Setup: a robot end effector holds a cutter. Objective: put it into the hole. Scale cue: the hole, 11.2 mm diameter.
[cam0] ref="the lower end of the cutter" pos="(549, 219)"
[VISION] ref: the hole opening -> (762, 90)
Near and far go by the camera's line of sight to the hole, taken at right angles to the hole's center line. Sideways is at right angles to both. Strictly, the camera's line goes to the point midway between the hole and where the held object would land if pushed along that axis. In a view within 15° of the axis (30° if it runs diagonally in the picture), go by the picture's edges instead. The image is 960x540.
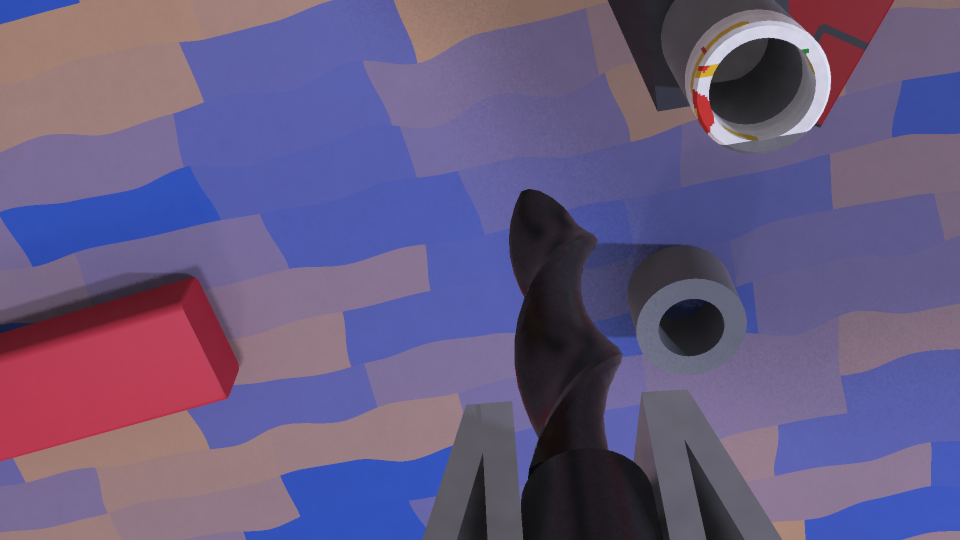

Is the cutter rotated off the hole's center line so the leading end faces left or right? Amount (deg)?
0 degrees
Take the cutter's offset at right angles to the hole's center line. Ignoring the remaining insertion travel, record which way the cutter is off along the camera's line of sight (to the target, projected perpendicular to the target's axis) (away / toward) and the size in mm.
Away, 3.0 mm
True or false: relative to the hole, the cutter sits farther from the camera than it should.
True
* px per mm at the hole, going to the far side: 8.9
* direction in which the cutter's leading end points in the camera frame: [0.00, -0.44, 0.90]
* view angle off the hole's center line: 22 degrees
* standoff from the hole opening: 4.0 mm
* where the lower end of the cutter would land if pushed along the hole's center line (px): (548, 205)
